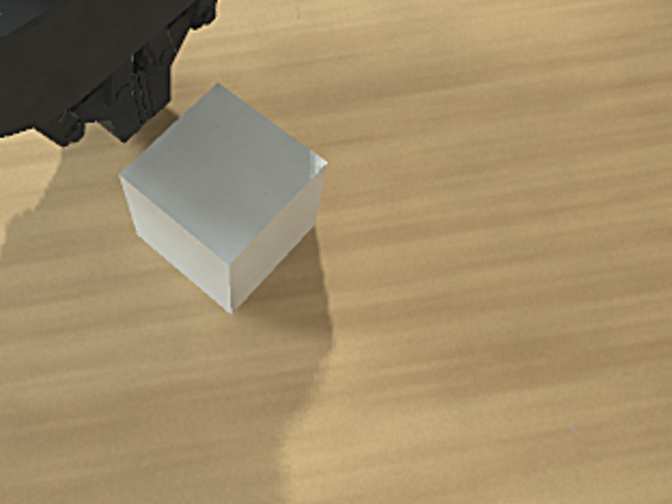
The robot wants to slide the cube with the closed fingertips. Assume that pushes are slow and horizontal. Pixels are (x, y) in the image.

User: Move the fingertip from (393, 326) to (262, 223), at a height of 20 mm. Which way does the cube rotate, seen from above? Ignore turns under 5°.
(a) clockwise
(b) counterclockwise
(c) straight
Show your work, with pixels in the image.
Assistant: In the image, it goes mostly left.
The center of mass is at (224, 201). Projected to the push's height, it's at (224, 194).
The push's line passes through the center of mass.
Pushing left, through the center of mass, slides it with almost no turn.
Answer: c
